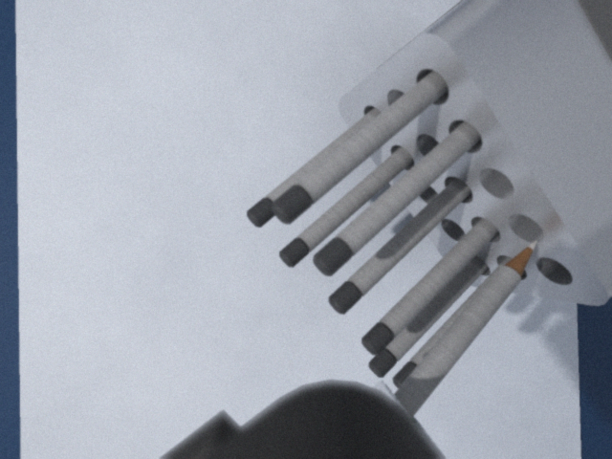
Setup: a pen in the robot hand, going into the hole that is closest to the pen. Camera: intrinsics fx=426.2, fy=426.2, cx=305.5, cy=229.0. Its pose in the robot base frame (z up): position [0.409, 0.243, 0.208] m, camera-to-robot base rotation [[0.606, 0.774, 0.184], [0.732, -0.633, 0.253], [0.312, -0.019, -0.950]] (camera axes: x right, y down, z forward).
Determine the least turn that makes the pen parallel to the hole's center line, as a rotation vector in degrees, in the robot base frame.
[3, 0, -2]
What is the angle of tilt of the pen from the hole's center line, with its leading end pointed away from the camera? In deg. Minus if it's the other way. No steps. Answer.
1
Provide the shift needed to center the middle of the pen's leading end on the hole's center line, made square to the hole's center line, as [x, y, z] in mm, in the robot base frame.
[-5.6, 0.0, -1.1]
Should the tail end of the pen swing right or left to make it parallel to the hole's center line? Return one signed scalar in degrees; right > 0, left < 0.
-3
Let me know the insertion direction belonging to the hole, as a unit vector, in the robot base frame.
[0.00, 1.00, 0.00]
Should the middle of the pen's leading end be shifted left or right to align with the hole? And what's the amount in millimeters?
Left, 5.3 mm
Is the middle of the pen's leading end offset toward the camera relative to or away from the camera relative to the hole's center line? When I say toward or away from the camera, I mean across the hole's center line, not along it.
Away
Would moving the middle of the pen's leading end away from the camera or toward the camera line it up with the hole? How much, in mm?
Toward, 2.1 mm
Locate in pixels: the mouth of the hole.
(525, 228)
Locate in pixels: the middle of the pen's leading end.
(536, 241)
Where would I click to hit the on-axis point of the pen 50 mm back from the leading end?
(449, 348)
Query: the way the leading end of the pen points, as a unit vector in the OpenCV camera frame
[0.70, -0.66, 0.29]
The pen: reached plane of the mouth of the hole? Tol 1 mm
Yes
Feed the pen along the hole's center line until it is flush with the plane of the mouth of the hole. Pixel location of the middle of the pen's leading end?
(536, 241)
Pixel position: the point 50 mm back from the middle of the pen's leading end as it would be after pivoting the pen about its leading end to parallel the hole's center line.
(441, 343)
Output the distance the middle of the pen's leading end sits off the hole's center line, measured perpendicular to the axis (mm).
5.7 mm
